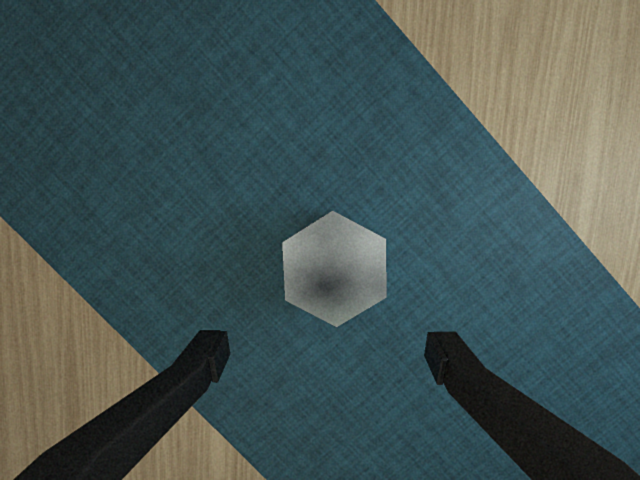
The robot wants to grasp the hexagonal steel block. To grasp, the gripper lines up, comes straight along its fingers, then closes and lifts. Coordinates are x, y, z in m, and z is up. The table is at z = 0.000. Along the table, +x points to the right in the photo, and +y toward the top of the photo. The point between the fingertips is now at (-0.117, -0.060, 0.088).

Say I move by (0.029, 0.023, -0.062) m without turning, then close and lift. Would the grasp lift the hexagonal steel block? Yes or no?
No
